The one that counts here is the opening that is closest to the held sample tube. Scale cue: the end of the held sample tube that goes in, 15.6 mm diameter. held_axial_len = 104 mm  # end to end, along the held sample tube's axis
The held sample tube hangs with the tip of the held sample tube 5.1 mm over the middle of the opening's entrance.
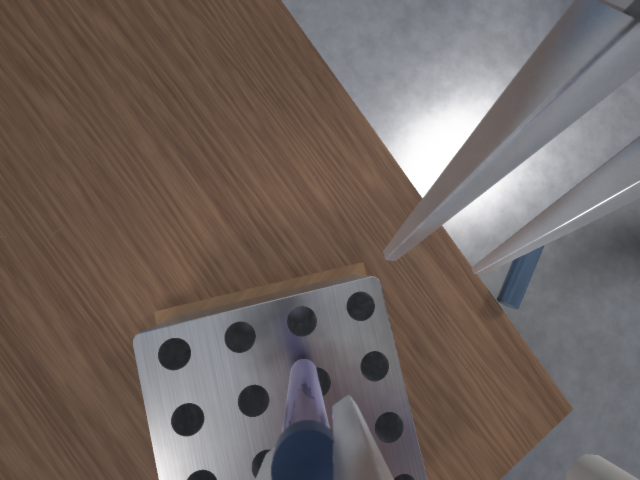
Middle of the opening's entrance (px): [315, 383]
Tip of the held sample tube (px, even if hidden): [303, 372]
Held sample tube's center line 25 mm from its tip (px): [304, 384]
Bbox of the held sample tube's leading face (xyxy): [291, 359, 315, 384]
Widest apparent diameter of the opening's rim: 32 px
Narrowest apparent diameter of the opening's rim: 30 px
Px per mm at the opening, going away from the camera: 1.7
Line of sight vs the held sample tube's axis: 13 degrees
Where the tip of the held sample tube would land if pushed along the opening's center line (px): [303, 369]
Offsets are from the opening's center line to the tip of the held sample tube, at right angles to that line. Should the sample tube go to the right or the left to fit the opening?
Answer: It should go to the right.
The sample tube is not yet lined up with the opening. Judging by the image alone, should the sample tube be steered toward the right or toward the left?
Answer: Toward the right
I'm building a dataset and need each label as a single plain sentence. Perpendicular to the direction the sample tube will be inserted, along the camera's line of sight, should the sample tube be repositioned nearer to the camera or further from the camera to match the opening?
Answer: It should be repositioned further from the camera.
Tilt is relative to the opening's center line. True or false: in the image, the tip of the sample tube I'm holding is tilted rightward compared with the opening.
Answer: True
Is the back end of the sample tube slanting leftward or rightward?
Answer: It slants leftward.
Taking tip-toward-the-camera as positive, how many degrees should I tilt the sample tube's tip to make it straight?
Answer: 7 degrees
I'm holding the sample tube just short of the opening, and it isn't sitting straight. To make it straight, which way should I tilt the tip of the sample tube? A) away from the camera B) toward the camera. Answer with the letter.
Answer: B
